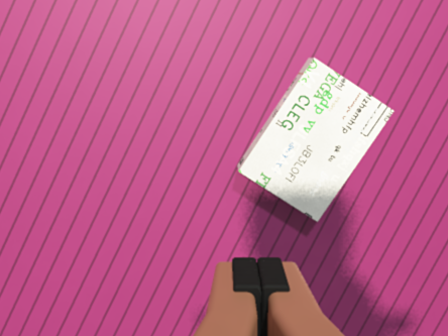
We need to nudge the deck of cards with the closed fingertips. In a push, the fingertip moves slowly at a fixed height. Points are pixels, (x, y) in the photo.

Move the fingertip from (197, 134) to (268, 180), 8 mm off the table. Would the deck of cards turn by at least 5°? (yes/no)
yes
